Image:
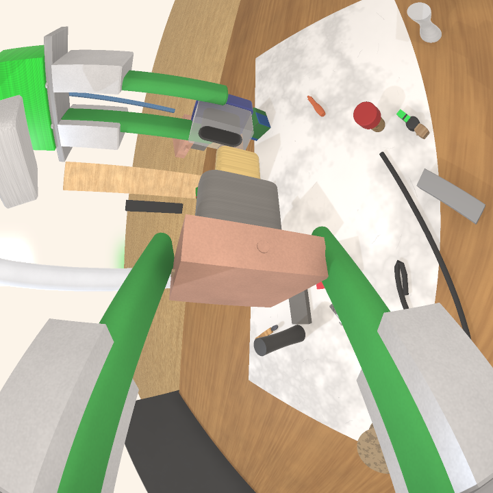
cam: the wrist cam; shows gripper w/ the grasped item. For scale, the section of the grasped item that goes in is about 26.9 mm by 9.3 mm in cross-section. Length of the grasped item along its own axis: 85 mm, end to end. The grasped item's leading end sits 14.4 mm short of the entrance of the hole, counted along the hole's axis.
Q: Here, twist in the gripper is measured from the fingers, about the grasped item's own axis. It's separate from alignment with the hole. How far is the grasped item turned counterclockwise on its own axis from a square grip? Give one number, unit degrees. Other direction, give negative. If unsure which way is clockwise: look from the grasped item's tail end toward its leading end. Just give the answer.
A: -20
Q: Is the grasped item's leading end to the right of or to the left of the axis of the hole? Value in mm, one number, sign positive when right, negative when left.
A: +11
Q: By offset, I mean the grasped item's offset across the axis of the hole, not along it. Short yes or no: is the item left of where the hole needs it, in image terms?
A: No
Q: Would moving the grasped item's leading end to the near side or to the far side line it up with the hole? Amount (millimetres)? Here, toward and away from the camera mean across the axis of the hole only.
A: near side, 3 mm
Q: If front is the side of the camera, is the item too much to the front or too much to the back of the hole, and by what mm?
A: Too much to the back, 3 mm.
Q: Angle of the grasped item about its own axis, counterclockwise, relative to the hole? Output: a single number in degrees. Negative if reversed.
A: +2
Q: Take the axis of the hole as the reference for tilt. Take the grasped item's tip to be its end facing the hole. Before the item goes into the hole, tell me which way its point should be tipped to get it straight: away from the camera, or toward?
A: Away
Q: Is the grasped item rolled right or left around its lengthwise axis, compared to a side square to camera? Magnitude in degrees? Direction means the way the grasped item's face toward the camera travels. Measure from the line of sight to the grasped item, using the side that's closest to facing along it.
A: right, 18 deg
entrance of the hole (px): (220, 136)
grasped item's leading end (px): (237, 154)
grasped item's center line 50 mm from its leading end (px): (238, 224)
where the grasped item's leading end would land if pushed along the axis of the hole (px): (237, 140)
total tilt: 6 deg
